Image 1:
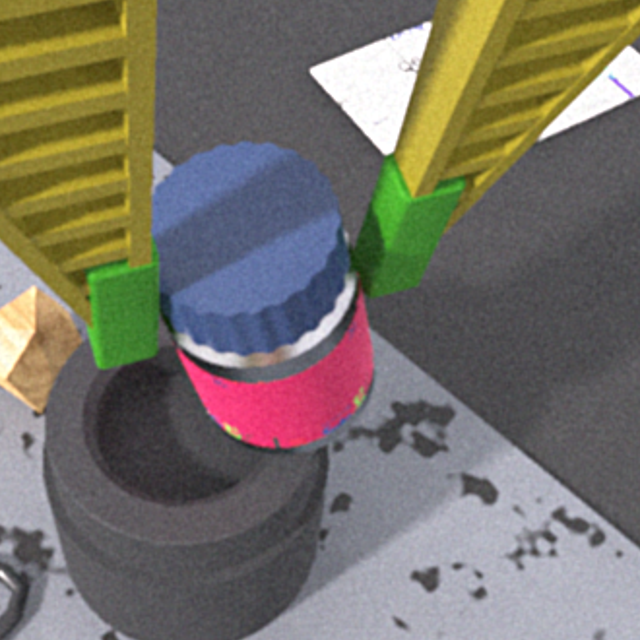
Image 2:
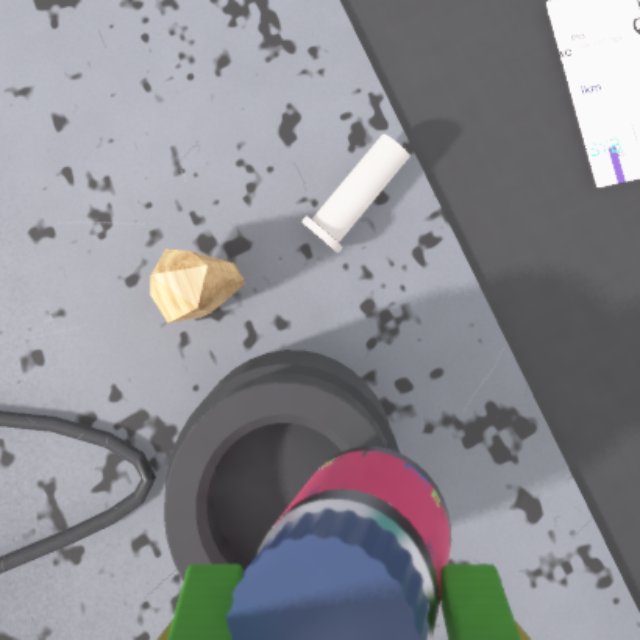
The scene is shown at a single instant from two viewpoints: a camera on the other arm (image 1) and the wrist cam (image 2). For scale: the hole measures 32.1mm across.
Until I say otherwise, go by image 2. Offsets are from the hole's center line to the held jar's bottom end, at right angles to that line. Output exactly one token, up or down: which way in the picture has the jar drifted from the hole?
down
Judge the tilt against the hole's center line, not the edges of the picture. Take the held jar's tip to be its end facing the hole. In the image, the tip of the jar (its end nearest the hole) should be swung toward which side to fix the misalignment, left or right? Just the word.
left
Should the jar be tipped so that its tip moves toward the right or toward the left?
Its tip should move toward the left.
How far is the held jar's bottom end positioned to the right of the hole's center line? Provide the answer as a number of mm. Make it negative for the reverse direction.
19
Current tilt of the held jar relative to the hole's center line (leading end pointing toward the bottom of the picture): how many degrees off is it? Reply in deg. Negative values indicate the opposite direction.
-3
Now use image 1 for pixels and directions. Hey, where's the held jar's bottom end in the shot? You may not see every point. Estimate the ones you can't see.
[288, 377]
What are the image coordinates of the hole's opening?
[183, 412]
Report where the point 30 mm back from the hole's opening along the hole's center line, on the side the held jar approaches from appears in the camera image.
[177, 314]
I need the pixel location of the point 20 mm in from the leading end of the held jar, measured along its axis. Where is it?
[270, 323]
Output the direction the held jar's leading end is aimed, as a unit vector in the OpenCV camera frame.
[0.19, 0.54, 0.82]
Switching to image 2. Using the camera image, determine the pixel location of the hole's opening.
[282, 506]
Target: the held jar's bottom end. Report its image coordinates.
[375, 524]
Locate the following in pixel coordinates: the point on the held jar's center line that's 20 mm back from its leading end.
[357, 563]
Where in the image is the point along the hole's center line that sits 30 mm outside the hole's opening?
[273, 555]
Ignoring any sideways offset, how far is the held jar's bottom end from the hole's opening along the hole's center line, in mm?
5 mm
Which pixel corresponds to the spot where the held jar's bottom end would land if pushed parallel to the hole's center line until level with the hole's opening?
[373, 516]
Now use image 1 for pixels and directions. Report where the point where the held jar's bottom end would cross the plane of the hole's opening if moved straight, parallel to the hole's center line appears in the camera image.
[287, 393]
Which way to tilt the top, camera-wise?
Away from the camera.
